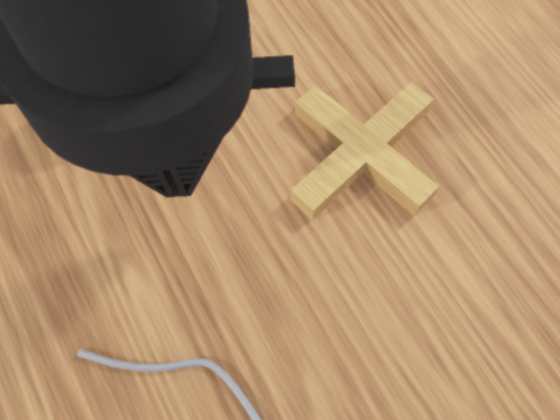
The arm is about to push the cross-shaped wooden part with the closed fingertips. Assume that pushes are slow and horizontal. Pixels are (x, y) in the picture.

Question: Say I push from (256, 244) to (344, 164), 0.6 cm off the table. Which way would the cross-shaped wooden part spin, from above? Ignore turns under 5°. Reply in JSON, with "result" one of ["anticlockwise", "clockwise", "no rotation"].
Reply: {"result": "no rotation"}
